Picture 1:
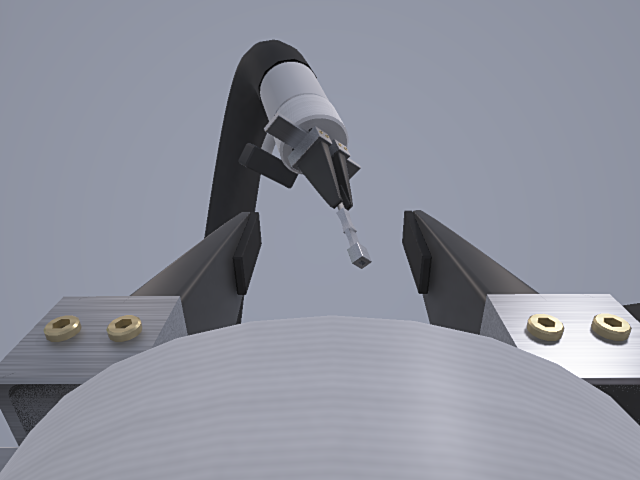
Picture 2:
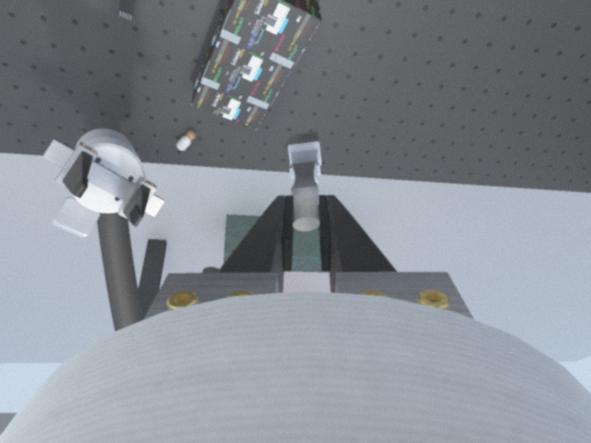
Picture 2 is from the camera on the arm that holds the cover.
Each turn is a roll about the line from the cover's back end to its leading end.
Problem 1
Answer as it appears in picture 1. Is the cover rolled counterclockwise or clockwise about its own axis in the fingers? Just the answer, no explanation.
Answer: Clockwise
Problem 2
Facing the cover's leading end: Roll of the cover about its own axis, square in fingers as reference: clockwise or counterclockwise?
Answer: Clockwise
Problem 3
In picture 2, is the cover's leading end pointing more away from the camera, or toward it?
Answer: Away
